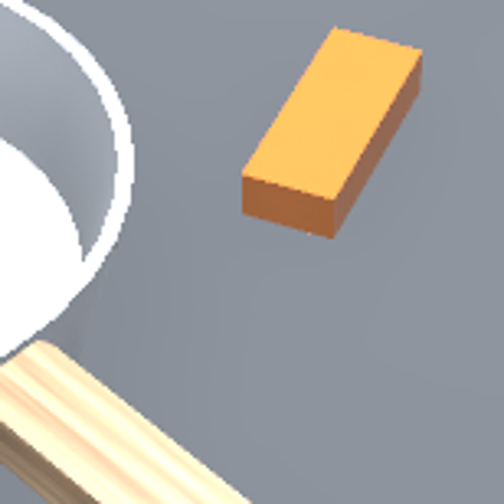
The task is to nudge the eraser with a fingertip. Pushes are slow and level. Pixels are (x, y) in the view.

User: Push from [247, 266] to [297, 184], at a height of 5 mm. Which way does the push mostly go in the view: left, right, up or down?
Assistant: up

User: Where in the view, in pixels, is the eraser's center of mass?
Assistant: [333, 131]

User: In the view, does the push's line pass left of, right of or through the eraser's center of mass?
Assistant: Through it

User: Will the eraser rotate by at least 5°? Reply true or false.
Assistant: false
